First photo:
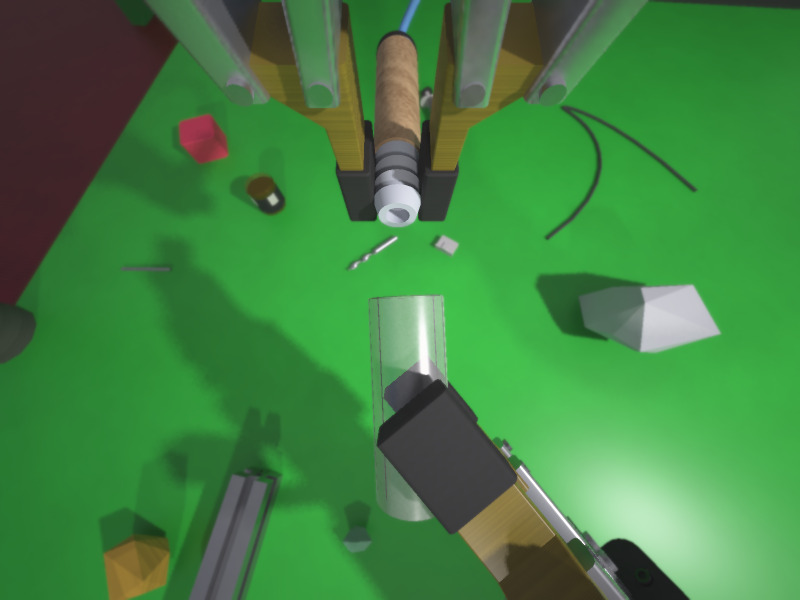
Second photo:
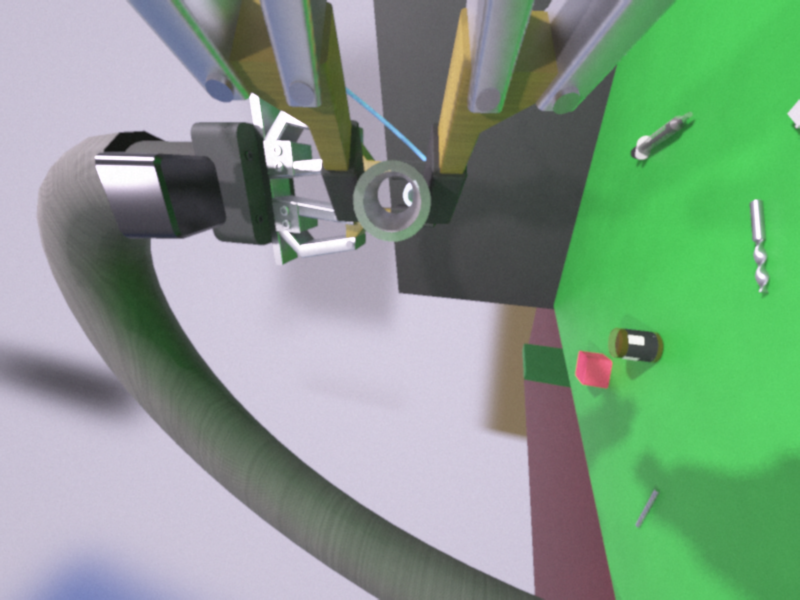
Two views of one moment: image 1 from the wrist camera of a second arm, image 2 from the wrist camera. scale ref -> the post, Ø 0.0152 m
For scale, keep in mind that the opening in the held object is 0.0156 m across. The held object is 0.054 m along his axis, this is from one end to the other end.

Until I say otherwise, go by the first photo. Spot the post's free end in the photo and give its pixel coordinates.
(397, 215)

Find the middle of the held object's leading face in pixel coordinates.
(405, 296)

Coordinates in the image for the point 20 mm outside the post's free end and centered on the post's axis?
(397, 273)

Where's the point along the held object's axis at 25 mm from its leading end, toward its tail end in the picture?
(409, 387)

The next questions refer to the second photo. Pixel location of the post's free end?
(414, 195)

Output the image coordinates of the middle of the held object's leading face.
(395, 195)

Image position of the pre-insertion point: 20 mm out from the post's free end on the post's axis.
(401, 198)

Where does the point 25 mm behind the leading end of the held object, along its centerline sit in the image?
(394, 197)

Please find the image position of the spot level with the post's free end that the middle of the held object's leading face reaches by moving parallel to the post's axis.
(414, 191)

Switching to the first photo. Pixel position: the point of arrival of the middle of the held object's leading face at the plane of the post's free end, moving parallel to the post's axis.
(404, 216)

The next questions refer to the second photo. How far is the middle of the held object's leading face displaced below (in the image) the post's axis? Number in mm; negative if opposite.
-2

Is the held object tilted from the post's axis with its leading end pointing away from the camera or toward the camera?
away

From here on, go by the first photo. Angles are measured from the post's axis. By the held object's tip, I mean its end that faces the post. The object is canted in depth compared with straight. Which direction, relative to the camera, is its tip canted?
Toward the camera

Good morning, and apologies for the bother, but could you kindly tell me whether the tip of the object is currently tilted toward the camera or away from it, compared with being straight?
Toward

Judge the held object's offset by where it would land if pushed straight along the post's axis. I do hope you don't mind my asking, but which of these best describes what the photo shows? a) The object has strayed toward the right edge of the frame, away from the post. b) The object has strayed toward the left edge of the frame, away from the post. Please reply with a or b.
a

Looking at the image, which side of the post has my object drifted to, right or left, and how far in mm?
Right, 2 mm
